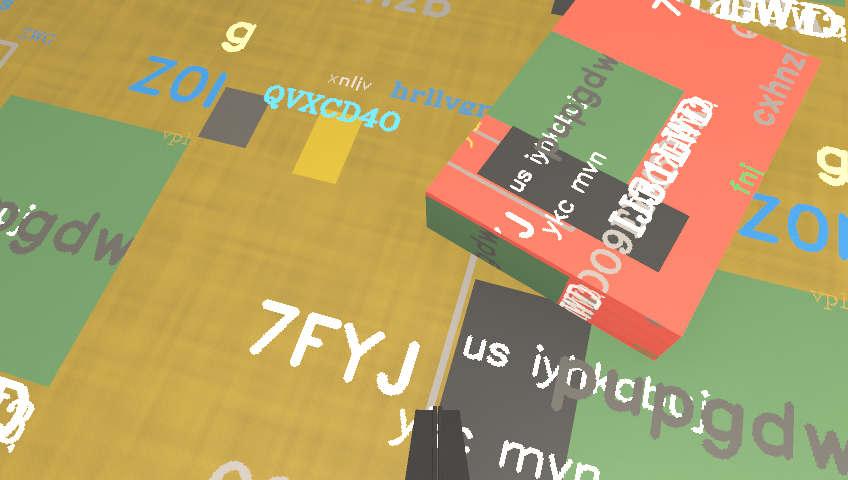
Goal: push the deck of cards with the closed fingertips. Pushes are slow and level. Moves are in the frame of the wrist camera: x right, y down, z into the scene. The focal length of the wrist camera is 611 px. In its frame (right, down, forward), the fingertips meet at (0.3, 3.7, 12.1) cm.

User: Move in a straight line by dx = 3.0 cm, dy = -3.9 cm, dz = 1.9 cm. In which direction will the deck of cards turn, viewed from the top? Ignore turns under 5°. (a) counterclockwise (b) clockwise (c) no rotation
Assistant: c
